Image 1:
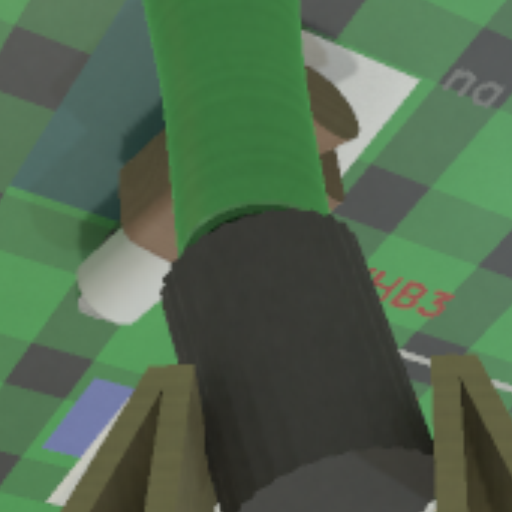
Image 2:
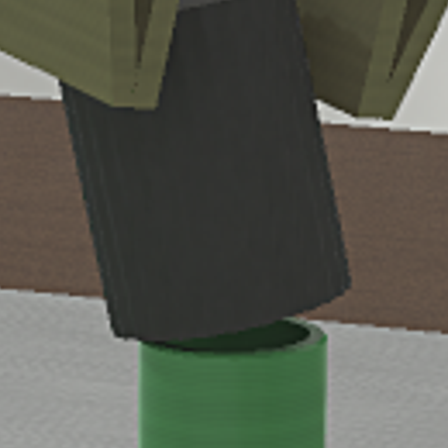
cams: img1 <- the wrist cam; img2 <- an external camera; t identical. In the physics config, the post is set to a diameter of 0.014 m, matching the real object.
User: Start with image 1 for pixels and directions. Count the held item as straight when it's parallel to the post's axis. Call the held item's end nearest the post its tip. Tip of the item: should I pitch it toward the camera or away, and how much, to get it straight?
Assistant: Away, 8.3°
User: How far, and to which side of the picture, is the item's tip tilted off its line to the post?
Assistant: 8.4° to the left
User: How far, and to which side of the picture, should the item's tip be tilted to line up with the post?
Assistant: 8.4° to the right
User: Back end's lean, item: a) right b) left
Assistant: a
